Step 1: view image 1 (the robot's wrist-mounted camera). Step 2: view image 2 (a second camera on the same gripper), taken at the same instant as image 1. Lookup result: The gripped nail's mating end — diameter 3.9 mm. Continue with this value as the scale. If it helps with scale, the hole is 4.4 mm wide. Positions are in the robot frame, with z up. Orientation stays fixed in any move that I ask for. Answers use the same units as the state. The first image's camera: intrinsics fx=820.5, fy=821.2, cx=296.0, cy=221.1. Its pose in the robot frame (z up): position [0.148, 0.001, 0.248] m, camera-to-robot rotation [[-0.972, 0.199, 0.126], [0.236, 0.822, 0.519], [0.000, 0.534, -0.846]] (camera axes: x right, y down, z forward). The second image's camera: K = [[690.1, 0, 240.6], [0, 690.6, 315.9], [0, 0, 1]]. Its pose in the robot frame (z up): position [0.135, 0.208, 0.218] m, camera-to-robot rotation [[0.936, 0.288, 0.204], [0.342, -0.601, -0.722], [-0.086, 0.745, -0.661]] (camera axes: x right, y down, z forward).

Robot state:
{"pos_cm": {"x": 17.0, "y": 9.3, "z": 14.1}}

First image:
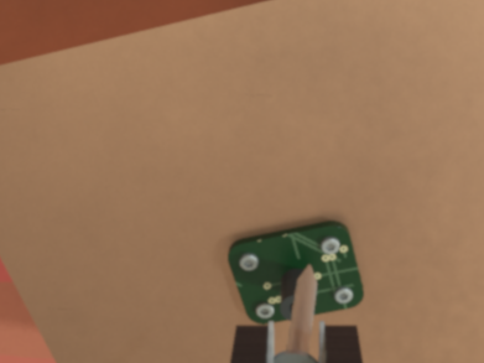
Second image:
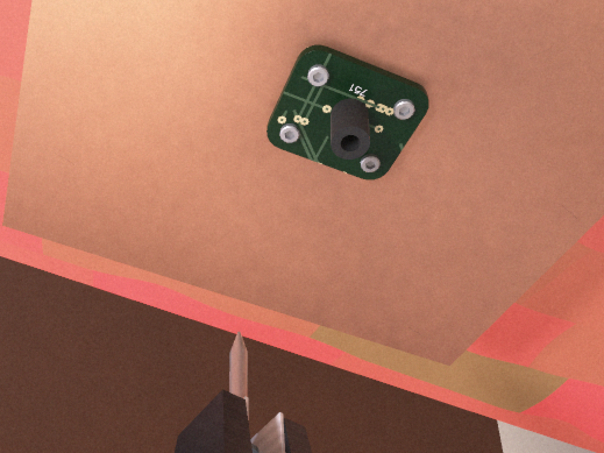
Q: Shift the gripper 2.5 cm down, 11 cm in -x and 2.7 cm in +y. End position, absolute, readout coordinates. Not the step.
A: {"x": 6.0, "y": 12.0, "z": 11.6}
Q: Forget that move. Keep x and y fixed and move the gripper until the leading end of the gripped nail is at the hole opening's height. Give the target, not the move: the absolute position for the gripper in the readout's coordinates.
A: {"x": 17.0, "y": 9.3, "z": 10.8}
